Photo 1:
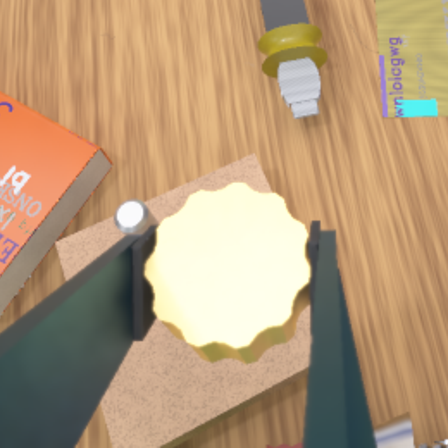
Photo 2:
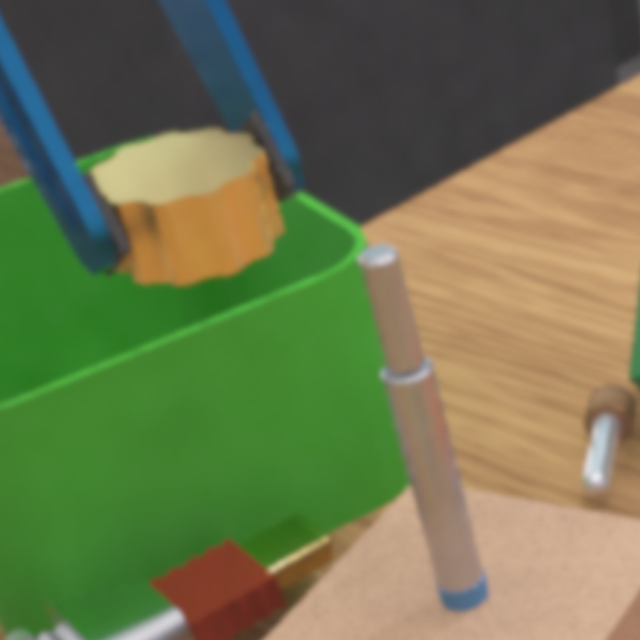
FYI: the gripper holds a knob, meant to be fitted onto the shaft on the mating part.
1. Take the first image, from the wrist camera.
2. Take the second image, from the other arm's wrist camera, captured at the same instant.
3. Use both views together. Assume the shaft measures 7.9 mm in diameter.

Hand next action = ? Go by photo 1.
Swing the knob's top 3 deg down in the image, pivoting on its lower end. Move the knob 27 mm left and 17 mm up in the image. Then push it straight on.

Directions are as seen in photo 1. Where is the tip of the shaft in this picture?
x=130, y=214

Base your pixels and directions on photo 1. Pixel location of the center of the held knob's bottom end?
x=238, y=283

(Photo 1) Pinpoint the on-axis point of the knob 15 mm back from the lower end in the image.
x=229, y=262

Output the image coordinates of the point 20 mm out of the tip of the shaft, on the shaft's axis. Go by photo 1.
x=106, y=184

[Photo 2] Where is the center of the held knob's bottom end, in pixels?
x=199, y=243

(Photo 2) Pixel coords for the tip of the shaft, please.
x=376, y=251

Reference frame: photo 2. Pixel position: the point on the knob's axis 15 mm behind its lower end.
x=177, y=170

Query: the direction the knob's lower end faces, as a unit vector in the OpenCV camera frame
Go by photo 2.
[0.08, 0.80, 0.59]

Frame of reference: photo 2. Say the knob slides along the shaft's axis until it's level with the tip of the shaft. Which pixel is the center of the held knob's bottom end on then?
x=211, y=278

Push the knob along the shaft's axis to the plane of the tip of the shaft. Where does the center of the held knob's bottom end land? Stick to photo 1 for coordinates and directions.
x=242, y=291

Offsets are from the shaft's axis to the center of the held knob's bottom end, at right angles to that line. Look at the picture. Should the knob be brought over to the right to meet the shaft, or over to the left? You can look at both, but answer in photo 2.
right

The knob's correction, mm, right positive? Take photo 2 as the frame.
31 mm

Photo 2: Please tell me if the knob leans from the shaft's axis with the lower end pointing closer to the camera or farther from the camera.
Farther
